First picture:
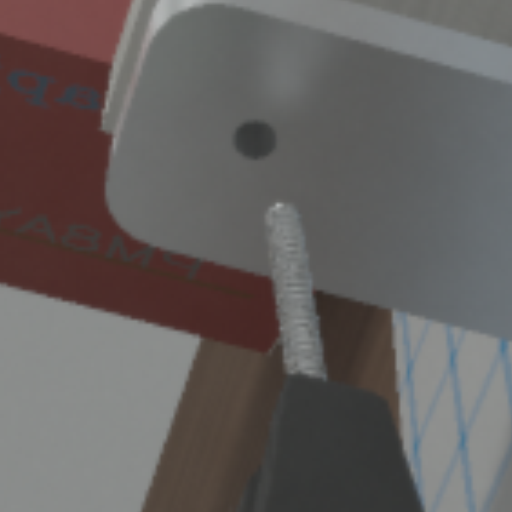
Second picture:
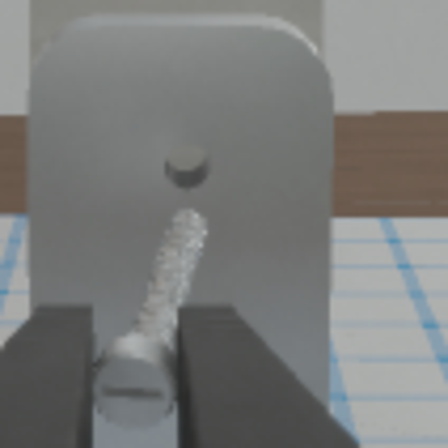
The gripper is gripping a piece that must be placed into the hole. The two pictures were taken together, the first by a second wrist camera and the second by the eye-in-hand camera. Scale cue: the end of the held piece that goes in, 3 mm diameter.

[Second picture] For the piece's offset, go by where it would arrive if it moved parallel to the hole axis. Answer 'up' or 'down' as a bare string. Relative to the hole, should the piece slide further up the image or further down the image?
up

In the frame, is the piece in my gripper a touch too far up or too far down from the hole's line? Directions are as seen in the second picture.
down

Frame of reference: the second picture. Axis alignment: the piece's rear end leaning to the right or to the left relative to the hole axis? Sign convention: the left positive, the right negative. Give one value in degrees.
9

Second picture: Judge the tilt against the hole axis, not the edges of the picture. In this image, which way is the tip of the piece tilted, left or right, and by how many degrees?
Right, 9 degrees

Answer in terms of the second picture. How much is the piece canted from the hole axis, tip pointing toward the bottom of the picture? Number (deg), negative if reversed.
-10

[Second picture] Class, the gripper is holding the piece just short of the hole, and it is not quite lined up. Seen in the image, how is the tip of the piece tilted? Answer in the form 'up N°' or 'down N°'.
up 10°

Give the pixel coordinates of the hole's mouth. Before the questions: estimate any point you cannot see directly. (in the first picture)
(255, 139)

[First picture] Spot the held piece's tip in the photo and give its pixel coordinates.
(282, 216)

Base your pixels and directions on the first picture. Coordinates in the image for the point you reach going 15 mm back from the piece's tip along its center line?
(305, 368)

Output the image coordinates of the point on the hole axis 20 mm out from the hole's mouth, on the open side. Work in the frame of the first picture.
(250, 284)

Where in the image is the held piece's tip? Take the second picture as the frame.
(188, 227)

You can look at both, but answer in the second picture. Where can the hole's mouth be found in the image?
(187, 166)

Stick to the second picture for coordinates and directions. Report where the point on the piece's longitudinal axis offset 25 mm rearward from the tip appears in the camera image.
(135, 383)

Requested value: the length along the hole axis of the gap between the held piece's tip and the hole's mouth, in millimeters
10 mm

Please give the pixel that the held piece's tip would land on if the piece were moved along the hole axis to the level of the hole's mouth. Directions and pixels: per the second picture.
(184, 196)

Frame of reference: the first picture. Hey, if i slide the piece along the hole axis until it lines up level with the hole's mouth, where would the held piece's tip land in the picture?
(282, 149)
